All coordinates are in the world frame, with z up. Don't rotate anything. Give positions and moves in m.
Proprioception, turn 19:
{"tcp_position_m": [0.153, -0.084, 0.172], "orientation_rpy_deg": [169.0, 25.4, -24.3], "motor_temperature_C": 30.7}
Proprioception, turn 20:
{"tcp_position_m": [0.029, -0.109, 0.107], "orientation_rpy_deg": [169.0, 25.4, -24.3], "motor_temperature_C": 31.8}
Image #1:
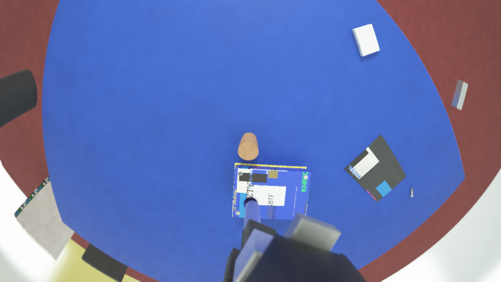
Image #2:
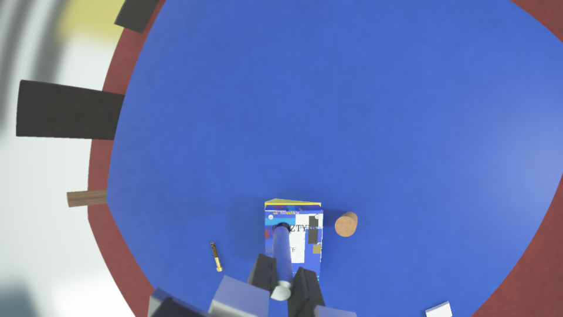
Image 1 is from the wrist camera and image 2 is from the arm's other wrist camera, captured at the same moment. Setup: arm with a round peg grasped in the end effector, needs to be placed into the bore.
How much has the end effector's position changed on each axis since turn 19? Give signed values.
[-0.124, -0.025, -0.065]
